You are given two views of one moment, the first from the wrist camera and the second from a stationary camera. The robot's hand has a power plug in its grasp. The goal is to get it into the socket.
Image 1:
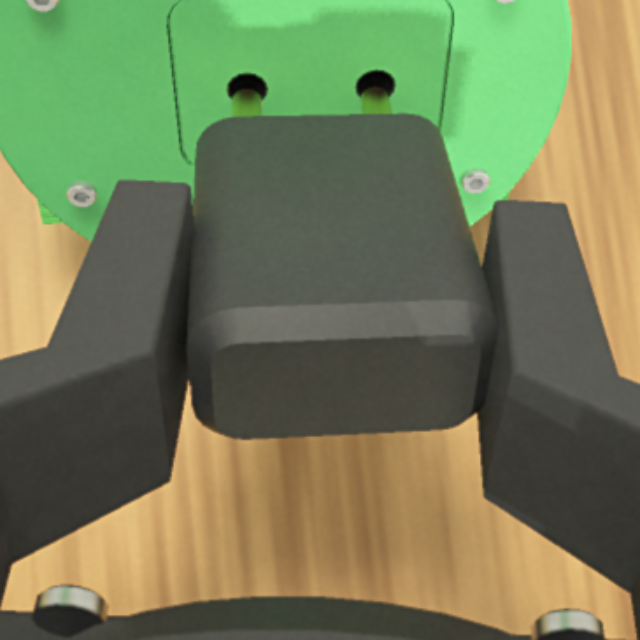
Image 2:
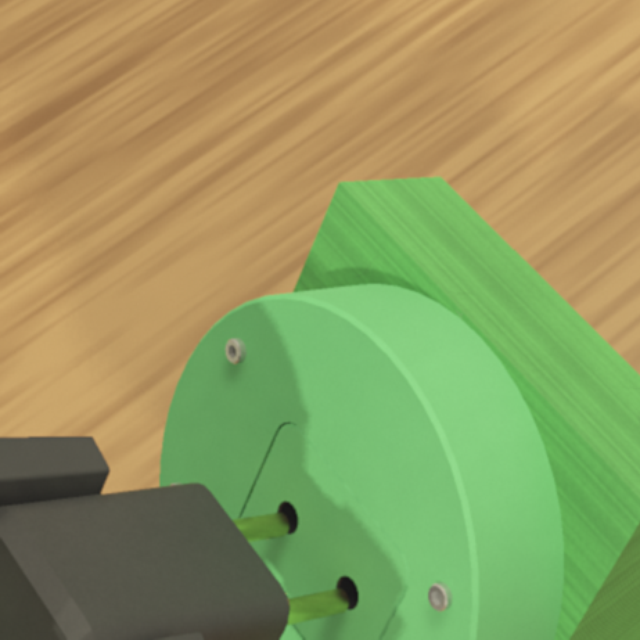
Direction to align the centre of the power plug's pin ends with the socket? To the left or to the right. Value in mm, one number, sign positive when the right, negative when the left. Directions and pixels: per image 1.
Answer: 0.3
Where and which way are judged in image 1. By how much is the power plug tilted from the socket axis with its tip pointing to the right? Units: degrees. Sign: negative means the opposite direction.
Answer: -1
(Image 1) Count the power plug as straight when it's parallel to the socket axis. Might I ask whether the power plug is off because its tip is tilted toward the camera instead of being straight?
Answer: No
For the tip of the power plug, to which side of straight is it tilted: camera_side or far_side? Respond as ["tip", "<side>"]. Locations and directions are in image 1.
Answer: ["tip", "far_side"]
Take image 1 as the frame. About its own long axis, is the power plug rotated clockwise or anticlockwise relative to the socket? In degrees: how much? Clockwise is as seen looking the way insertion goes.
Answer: 1° clockwise
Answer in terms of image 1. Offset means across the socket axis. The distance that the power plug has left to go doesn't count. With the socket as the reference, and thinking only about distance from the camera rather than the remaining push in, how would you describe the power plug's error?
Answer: Further from the camera than the target
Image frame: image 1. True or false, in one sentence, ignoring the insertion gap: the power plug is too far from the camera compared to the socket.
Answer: True, it is too far from the camera.
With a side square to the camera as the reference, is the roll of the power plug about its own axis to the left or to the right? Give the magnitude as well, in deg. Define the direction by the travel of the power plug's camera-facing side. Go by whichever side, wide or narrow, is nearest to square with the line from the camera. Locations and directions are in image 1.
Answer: 7° right
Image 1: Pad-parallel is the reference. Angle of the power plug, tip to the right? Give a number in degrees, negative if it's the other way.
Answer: -7
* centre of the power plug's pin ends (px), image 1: (310, 99)
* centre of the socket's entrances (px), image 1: (311, 87)
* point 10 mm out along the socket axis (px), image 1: (316, 130)
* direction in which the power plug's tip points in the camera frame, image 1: [-0.10, -0.62, 0.78]
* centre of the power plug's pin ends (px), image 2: (311, 561)
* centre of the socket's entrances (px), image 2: (317, 554)
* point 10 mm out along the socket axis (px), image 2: (271, 567)
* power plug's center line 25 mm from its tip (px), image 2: (197, 583)
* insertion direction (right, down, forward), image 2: [0.66, -0.10, 0.75]
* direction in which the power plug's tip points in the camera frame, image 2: [0.61, -0.02, 0.80]
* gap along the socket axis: 0.3 mm
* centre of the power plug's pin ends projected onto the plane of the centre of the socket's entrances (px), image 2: (313, 561)
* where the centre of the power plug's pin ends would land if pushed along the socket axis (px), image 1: (310, 97)
